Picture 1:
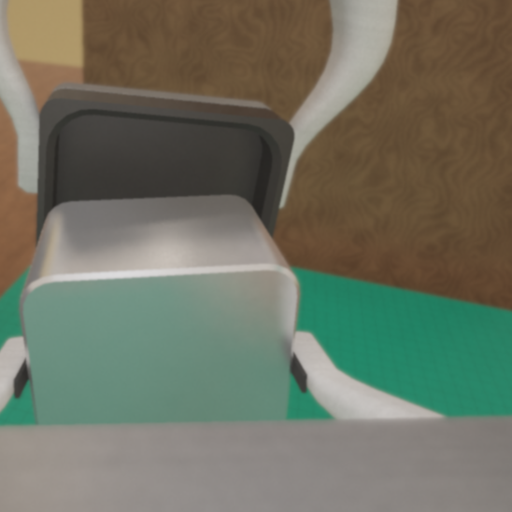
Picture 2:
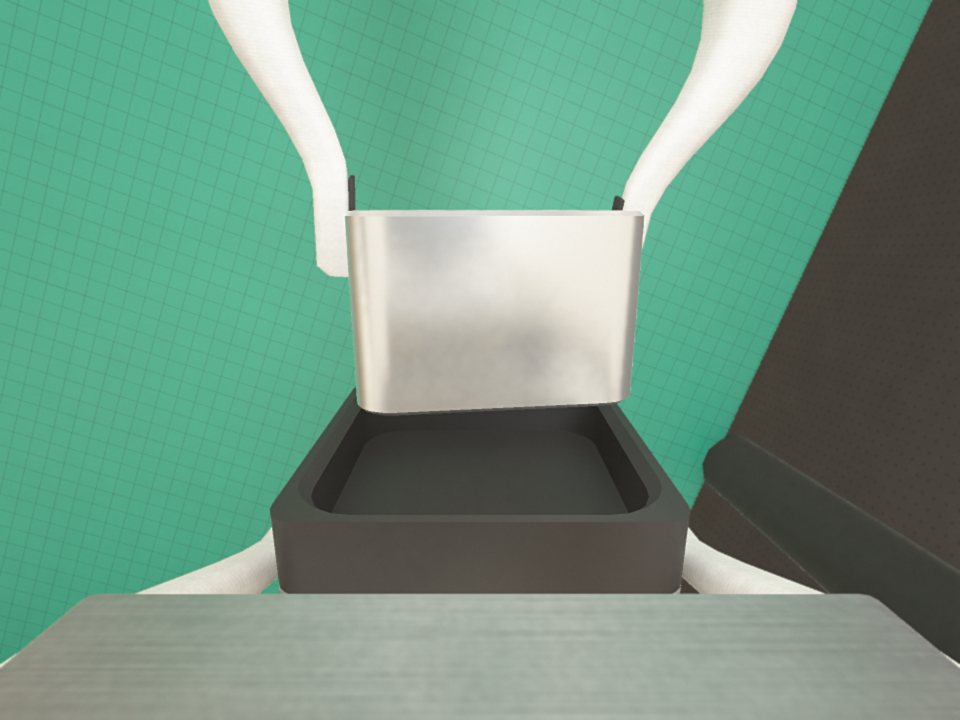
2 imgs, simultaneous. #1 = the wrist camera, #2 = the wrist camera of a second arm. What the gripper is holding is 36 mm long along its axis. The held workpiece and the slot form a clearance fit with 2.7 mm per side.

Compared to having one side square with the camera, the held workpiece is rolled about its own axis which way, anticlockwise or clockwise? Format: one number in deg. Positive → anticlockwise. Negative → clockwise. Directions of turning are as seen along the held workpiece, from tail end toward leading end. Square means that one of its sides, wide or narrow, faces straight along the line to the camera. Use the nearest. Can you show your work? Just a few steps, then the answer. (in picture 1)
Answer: Across its leading end, its midline runs from [55, 293] to [247, 282]
Square to the camera, that would run from [56, 299] to [247, 276]
So it's rolled about 5° clockwise
=> -5
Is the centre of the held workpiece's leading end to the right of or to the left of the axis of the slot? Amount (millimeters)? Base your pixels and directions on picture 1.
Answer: Left, 4.0 mm
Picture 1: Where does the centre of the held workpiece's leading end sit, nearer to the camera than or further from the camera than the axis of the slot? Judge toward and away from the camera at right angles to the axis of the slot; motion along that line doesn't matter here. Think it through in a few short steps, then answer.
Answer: Picture 1: leading end at [152, 287], slot at [158, 226]
Picture 2: leading end at [483, 369], slot at [480, 432]
Let g be the gap along the axis, d the offset away from picture 1's camera, and s the offset to the right in picture 1
s ≈ -4.0 mm
In picture 1 it looks 16.3 mm out along the axis: 0.45 g + 0.89 d + 0.03 s = 16.3
In picture 2 it looks 14.6 mm out along the axis: 0.91 g + 0.39 d - 0.09 s = 14.6
Solving: g = 9.9 mm, d = 13.5 mm
=> Further
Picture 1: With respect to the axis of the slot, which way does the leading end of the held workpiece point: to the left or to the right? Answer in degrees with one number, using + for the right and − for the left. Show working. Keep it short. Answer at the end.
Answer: Leading end at [152, 287]
30 mm back along its center line: [161, 365]
If it were straight, that would be at [161, 365]
The difference has a component of 0.0 px to the left
At about 4.6 px/mm, that's 0.0 / 4.6 = 0.0 mm
Its tail end leans asin(0.0 / 30) = 0° that way
=> 0
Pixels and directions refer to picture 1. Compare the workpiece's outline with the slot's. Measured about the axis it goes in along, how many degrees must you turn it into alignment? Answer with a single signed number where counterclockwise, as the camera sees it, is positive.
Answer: -7 degrees
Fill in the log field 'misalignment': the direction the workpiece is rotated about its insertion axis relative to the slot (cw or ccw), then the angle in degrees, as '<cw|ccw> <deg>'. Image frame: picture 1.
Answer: ccw 7
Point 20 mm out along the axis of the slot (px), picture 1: [164, 262]
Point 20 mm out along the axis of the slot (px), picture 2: [480, 341]
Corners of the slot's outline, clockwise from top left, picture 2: [369, 387], [590, 387], [666, 508], [293, 508]
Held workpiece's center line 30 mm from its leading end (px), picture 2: [483, 238]
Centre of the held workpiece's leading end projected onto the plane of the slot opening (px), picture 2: [483, 408]
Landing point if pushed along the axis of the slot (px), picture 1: [150, 269]
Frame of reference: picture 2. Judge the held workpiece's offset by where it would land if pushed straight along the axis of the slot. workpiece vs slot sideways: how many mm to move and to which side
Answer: 0.7 mm, left
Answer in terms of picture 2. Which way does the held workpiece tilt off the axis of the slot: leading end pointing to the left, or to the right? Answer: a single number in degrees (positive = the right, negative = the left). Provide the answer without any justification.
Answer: 0
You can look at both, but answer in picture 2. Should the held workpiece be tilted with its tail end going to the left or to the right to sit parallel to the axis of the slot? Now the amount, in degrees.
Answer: 0°
